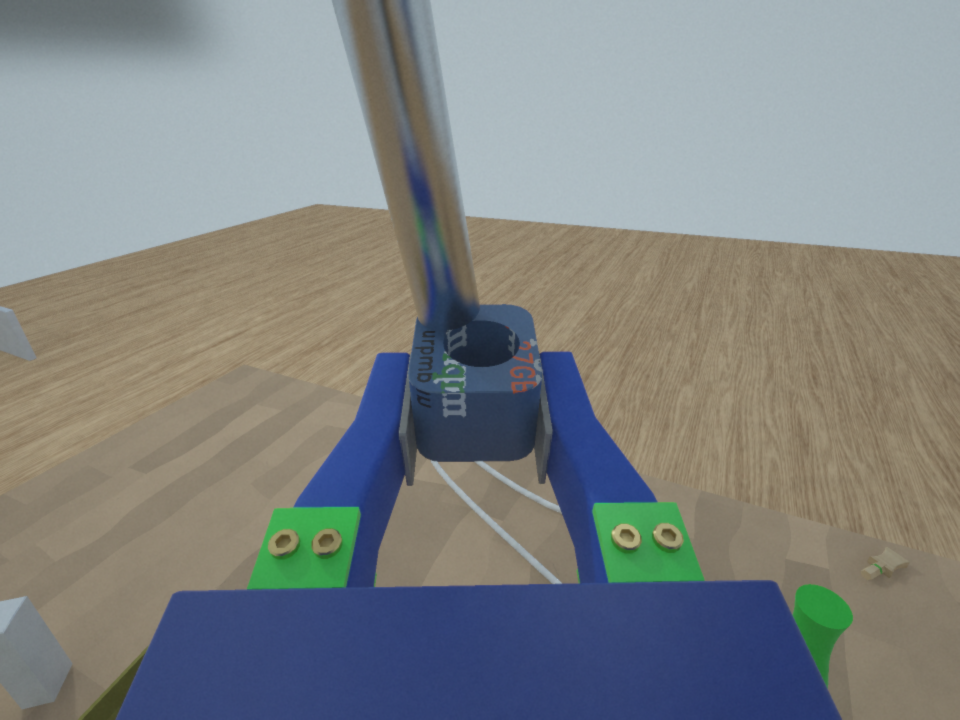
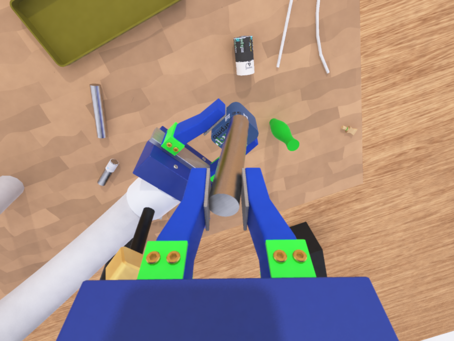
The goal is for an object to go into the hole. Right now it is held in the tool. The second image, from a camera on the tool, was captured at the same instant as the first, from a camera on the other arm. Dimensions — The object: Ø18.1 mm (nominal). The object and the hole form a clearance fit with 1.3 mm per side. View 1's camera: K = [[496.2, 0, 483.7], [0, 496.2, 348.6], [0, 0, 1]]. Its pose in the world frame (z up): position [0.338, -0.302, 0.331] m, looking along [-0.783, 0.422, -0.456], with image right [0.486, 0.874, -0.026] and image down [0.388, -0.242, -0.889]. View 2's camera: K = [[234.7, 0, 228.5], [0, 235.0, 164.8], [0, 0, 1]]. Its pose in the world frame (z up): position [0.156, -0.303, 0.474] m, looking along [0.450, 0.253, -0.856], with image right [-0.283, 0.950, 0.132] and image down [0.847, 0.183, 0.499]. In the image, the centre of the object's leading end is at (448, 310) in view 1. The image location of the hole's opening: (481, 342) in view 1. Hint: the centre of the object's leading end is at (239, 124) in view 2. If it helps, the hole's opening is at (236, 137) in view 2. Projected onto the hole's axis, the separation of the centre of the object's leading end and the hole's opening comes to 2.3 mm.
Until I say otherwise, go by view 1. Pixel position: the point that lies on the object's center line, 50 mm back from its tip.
(409, 131)
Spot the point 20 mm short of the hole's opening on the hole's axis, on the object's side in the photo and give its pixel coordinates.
(481, 277)
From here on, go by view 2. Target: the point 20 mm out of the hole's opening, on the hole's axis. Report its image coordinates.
(237, 149)
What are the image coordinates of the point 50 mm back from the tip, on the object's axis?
(233, 155)
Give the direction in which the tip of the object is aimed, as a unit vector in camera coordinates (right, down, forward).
[0.12, -0.59, 0.80]
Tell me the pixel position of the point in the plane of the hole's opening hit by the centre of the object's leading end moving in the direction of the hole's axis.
(239, 122)
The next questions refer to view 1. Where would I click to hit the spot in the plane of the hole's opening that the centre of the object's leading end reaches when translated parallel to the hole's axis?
(449, 316)
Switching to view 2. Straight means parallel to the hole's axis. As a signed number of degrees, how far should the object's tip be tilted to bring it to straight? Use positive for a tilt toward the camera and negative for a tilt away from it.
+4°
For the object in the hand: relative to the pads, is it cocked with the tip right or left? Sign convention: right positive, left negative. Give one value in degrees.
+8
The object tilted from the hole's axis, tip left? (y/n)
No
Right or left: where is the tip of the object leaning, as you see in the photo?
right
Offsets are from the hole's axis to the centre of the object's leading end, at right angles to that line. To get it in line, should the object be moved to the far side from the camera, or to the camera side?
To the far side from the camera, 14.9 mm.
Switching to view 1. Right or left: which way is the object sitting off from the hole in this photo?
left
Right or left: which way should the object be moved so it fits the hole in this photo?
right
